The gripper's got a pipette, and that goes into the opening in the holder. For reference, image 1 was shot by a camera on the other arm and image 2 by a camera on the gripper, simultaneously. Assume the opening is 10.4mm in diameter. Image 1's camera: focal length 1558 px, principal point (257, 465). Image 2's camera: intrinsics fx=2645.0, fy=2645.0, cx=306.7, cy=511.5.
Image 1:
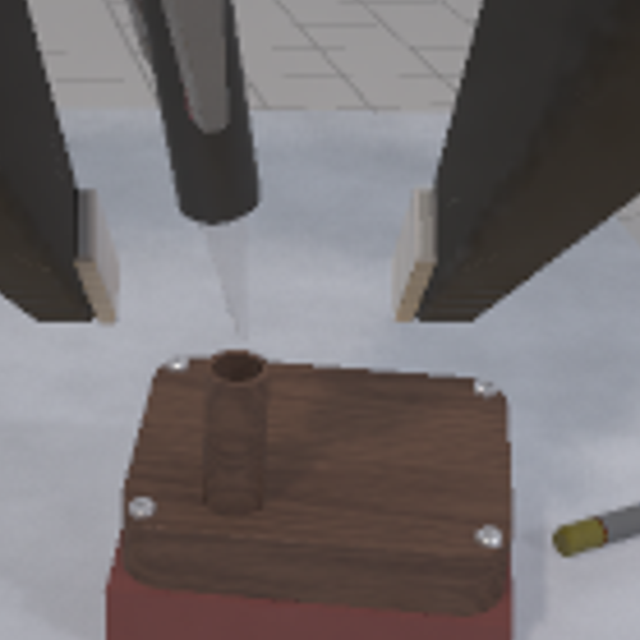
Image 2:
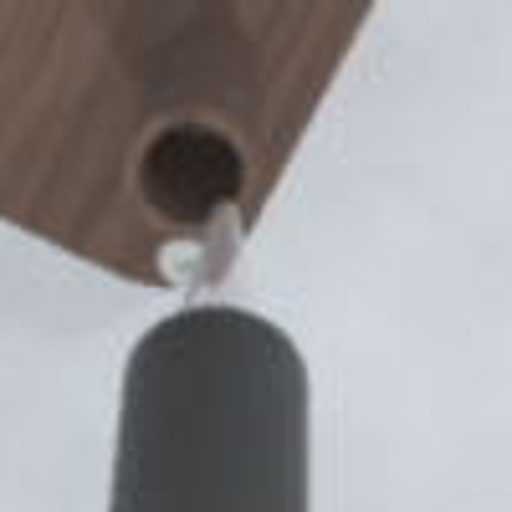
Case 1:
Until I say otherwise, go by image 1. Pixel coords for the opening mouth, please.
(237, 367)
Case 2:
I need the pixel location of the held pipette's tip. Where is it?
(242, 336)
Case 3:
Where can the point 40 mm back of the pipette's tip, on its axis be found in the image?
(213, 163)
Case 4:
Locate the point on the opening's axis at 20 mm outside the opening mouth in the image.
(239, 284)
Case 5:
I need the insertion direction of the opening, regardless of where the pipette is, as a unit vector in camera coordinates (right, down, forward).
[-0.03, 0.79, 0.61]
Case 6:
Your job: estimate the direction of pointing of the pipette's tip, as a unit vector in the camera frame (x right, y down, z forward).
[0.13, 0.74, 0.66]
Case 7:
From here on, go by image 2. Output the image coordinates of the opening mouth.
(191, 175)
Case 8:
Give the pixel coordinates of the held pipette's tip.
(225, 210)
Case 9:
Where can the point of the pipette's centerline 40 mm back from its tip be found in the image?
(213, 435)
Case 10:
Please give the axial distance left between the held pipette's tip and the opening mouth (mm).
10.0 mm
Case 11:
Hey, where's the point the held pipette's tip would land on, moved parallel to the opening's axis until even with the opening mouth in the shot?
(229, 180)
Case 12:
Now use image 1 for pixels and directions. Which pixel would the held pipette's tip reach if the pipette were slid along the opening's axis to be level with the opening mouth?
(241, 377)
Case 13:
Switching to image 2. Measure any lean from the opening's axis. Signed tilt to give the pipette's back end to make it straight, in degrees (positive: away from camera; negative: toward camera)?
-10°
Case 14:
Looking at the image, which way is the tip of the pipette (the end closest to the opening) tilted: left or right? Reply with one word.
left
